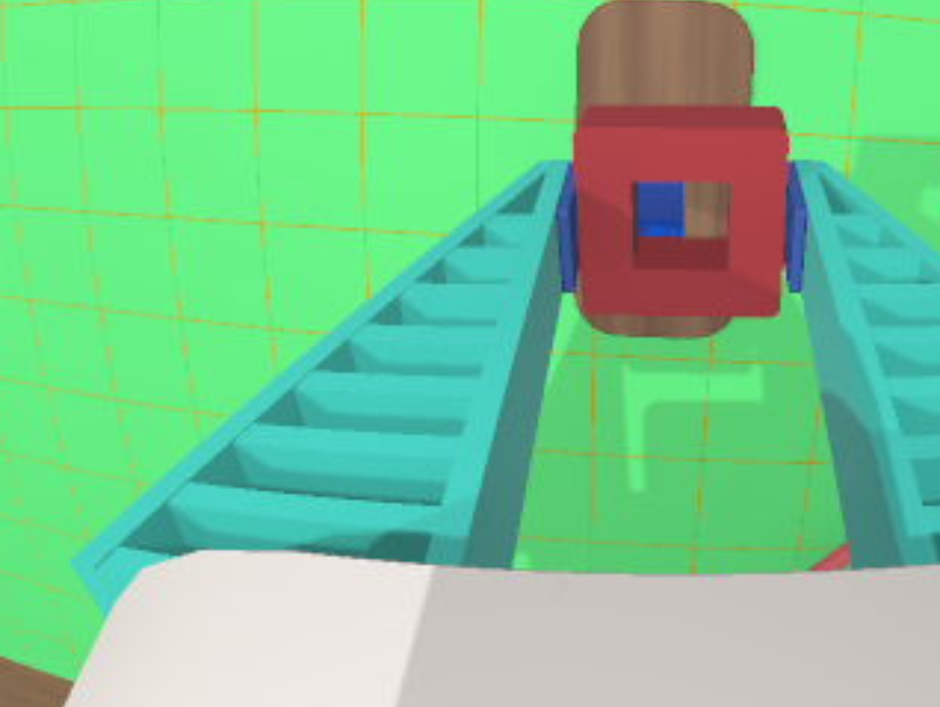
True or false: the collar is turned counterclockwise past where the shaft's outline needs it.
True

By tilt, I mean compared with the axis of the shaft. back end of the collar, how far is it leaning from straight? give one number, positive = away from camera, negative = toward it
+9°

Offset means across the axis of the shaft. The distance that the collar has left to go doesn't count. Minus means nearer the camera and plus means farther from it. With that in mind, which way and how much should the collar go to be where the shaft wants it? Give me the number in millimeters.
+11.4 mm

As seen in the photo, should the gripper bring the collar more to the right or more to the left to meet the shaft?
It should bring it more to the left.

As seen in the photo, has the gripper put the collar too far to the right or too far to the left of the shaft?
It has put it too far to the right.
